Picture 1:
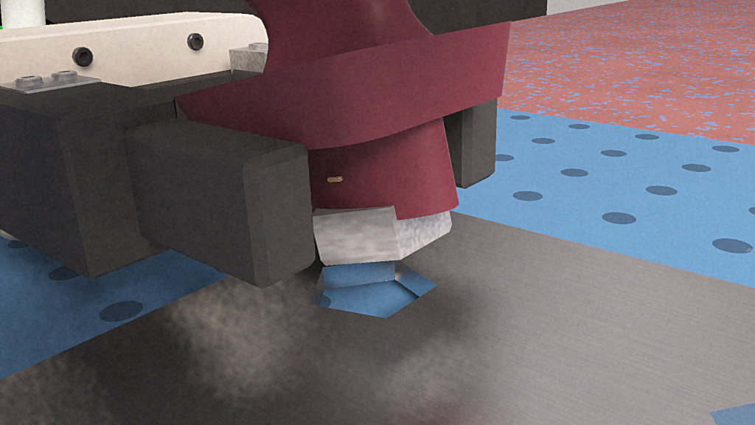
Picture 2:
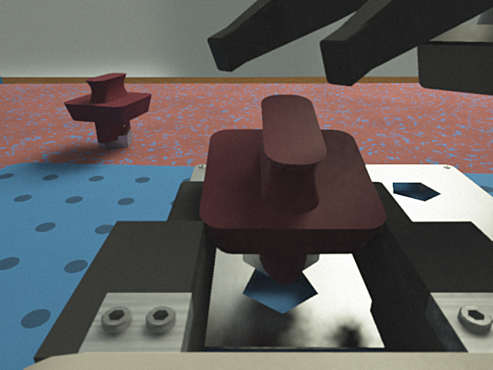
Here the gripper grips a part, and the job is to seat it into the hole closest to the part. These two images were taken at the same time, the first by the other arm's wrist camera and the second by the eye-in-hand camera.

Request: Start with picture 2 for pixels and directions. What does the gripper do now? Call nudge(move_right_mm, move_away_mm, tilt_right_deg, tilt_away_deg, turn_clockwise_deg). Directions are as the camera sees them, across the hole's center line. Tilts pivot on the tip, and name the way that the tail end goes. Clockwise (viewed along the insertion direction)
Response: nudge(0.4, -4.6, -2, 13, 0)
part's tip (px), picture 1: (384, 243)
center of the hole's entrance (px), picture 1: (370, 284)
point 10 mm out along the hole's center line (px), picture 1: (368, 244)
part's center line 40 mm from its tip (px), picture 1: (341, 55)
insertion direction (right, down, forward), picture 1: [0.04, 0.93, 0.36]
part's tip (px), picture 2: (279, 253)
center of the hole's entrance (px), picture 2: (279, 285)
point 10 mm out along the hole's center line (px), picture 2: (280, 264)
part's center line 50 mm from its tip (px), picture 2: (289, 142)
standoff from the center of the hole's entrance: 11.4 mm
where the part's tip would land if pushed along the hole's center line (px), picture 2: (278, 277)
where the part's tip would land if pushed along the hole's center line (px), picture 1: (385, 291)
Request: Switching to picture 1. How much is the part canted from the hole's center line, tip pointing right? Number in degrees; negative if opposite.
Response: 10
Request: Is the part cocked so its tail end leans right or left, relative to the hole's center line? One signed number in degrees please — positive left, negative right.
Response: 10
